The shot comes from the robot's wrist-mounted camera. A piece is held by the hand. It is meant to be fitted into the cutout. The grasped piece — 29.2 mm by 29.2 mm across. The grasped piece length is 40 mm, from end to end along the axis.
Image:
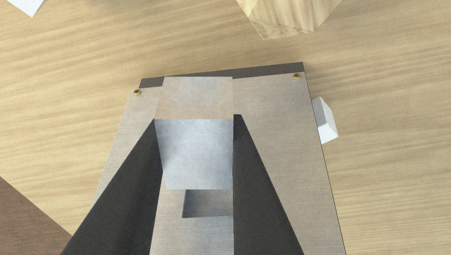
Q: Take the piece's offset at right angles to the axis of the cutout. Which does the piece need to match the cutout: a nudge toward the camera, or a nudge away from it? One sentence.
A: It needs a nudge toward the camera.
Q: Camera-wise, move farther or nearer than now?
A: Nearer
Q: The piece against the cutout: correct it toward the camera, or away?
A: toward the camera
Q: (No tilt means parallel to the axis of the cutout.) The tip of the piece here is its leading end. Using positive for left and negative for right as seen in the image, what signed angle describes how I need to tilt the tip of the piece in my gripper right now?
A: -9°
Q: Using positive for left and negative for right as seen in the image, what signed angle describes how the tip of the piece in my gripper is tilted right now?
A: 9°
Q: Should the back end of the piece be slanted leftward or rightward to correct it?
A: It should be slanted leftward.
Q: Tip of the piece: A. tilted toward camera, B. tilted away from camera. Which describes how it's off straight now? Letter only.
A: A
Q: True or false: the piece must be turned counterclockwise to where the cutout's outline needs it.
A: False
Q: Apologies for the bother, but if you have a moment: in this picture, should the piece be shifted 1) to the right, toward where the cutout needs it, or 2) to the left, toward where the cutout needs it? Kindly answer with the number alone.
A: 1
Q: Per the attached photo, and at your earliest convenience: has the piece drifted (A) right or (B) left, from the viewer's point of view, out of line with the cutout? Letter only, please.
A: B
